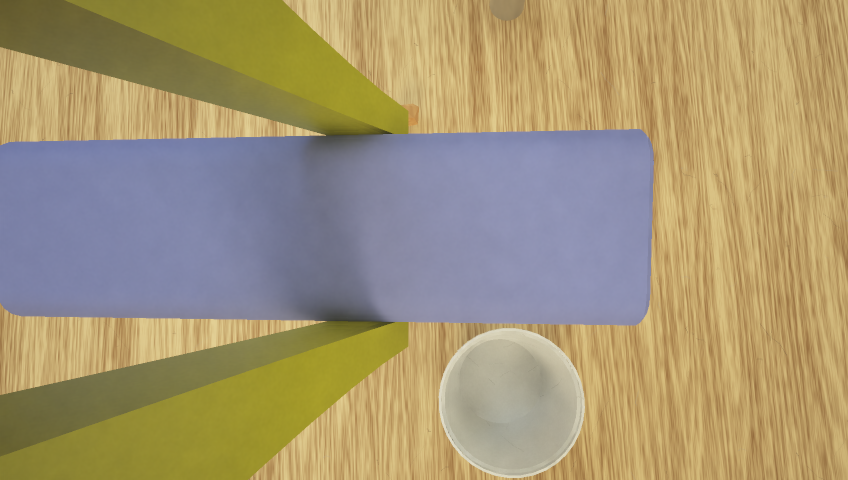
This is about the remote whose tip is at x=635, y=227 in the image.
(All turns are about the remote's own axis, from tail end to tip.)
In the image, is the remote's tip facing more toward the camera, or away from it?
away

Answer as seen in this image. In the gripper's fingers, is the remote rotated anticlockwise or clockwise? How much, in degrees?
clockwise, 3.7°

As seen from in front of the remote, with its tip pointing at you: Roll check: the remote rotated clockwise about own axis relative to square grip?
no
